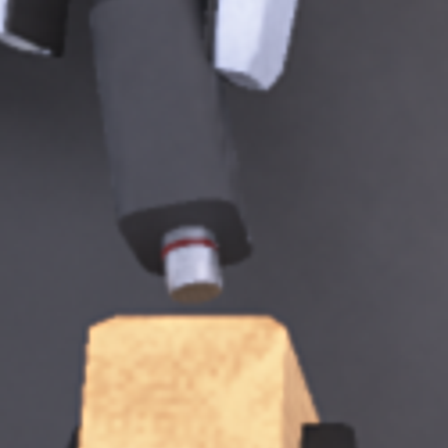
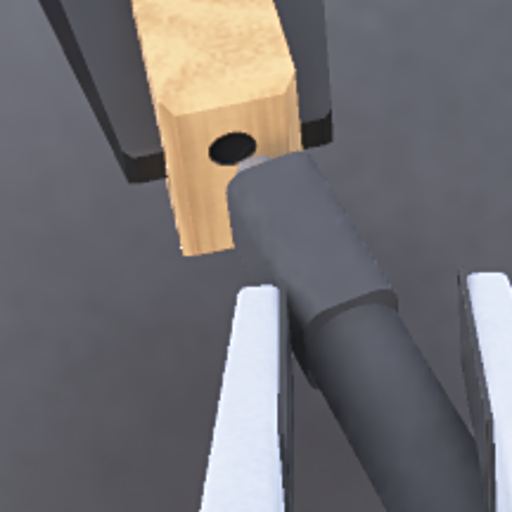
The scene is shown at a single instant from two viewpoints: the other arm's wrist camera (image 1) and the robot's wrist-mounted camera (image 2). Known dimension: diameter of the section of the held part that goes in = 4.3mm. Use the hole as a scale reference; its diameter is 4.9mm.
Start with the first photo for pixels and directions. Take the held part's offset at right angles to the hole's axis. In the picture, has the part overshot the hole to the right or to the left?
It has overshot to the left.

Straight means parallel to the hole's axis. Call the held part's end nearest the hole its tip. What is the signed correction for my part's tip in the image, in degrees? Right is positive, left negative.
-11.0°

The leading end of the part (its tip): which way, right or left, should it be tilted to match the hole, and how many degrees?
Left, 11.0°

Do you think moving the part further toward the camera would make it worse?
Yes
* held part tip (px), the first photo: (196, 292)
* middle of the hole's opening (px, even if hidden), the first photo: (214, 347)
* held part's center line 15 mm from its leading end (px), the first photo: (171, 130)
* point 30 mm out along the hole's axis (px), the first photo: (231, 27)
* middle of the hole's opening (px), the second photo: (232, 149)
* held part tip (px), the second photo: (254, 170)
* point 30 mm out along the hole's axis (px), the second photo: (295, 381)
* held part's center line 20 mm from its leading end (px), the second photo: (335, 311)
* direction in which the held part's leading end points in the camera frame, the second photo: [-0.36, -0.65, 0.67]
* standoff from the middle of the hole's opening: 4.3 mm
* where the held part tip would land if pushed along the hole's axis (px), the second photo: (245, 139)
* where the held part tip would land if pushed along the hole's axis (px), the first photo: (193, 342)
